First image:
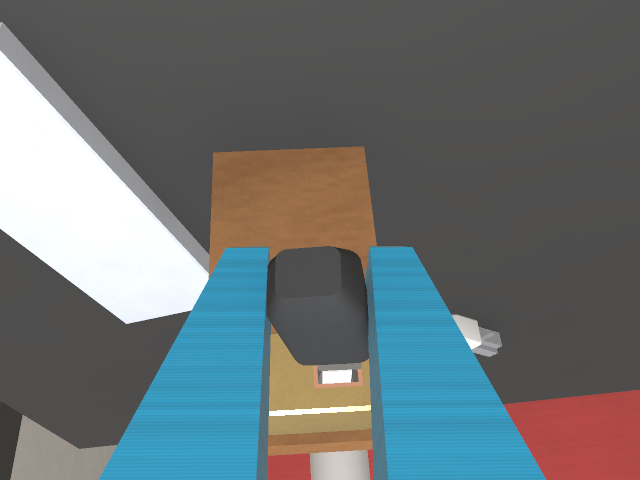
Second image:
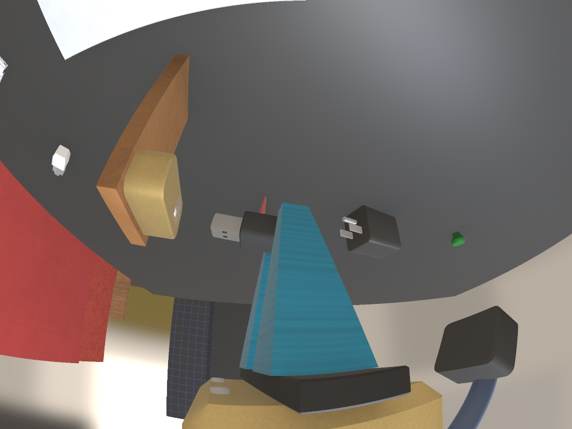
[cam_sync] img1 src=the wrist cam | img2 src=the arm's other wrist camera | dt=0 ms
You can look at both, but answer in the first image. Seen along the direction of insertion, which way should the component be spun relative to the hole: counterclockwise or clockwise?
It should be spun counterclockwise.
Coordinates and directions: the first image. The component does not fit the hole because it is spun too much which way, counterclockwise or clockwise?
clockwise
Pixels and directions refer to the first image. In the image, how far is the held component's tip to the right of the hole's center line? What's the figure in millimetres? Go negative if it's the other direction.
0.3
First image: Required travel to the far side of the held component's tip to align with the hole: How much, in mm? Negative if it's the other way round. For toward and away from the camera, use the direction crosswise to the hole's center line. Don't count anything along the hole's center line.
3.8
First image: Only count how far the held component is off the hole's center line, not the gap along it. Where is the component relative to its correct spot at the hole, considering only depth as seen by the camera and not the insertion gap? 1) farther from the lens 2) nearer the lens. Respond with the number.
2
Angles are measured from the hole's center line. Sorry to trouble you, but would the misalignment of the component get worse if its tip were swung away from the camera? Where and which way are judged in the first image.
Yes
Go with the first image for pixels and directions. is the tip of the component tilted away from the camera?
yes
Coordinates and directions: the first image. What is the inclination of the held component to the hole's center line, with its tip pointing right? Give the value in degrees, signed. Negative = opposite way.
7
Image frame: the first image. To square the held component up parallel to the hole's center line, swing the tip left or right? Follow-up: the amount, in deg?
Left, 7°
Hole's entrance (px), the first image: (337, 365)
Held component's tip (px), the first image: (339, 351)
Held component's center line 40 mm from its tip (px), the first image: (308, 274)
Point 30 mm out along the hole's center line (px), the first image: (342, 299)
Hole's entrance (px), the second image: (176, 210)
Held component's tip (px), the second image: (213, 224)
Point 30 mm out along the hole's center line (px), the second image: (247, 220)
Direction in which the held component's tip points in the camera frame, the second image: [-0.98, -0.18, -0.03]
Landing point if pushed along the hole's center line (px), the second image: (174, 218)
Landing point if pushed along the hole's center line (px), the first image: (337, 382)
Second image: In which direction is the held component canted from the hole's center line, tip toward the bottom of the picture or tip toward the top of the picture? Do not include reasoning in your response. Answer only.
Up
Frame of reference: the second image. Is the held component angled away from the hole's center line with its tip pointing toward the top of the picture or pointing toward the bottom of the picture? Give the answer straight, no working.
Up
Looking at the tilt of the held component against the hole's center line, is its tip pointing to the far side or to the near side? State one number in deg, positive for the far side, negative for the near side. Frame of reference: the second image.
11
